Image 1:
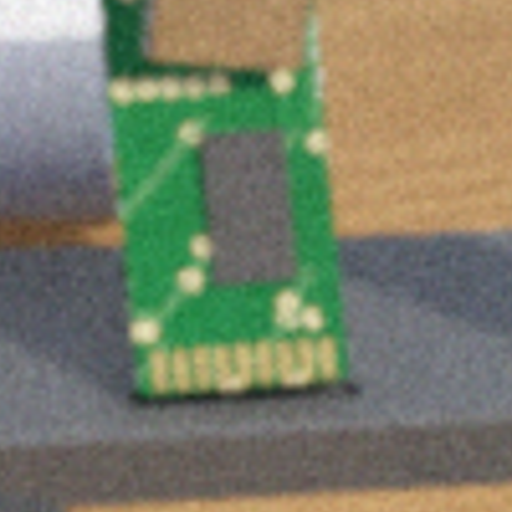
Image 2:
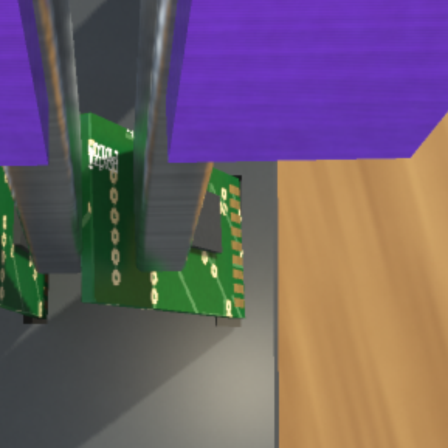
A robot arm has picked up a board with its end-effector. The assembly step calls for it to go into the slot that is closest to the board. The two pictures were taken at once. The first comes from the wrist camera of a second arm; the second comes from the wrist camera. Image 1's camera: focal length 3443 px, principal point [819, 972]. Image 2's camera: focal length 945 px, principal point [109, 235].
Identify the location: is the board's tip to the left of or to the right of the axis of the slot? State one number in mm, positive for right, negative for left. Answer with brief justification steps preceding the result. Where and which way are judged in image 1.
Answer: Lower end at [245, 386], slot at [244, 392]
Gap along the axis ≈ 1.3 mm
Pushed straight in, it lands at [245, 399]
Its miss has a component of 0.7 px right
Scale that way ≈ 10.4 px/mm
Offset = 0.7 / 10.4 = 0.1 mm
Final answer: 0.1

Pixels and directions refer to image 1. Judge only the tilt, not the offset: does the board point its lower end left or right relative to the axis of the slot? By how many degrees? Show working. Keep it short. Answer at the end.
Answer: Lower end at [245, 386]
20 mm back along its center line: [223, 175]
If it were straight, that would be at [233, 193]
The difference has a component of 8.3 px left
At about 10.73 px/mm, that's 8.3 / 10.73 = 0.8 mm
Its upper end leans asin(0.8 / 20) = 2° that way, so its lower end points right
Final answer: 2 degrees right

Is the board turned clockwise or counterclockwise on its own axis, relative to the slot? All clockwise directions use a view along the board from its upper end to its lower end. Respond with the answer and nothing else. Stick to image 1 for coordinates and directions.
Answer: counterclockwise

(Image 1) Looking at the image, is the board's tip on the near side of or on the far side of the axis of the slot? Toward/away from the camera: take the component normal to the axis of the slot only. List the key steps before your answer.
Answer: Lower end at [245, 386], slot at [244, 392]
Gap along the axis ≈ 1.3 mm
Pushed straight in, it lands at [245, 399]
Its miss has a component of 6.2 px to the near side
Scale that way ≈ 4.81 px/mm
Offset = 6.2 / 4.81 = 1.3 mm
Final answer: near side

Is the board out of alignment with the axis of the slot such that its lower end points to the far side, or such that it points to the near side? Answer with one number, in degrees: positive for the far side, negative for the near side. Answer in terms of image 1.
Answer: -21

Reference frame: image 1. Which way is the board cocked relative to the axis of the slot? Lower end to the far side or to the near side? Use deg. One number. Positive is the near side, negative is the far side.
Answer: 21

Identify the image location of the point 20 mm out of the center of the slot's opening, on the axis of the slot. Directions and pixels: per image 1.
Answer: [232, 201]

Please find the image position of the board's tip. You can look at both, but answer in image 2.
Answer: [237, 248]

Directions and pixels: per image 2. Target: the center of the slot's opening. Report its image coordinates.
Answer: [228, 249]

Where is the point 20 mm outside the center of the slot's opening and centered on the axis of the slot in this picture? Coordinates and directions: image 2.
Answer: [224, 227]

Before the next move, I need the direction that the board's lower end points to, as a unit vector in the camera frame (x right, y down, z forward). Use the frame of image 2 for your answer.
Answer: [0.49, 0.12, 0.86]

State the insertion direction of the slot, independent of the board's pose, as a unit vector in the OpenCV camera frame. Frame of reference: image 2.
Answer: [0.14, 0.15, 0.98]

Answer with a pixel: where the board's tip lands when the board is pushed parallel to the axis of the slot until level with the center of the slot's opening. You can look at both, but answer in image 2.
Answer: [237, 249]

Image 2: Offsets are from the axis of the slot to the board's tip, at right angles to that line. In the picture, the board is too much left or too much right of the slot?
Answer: Too much right

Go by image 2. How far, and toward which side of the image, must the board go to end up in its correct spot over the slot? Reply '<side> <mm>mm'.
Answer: left 1.3mm
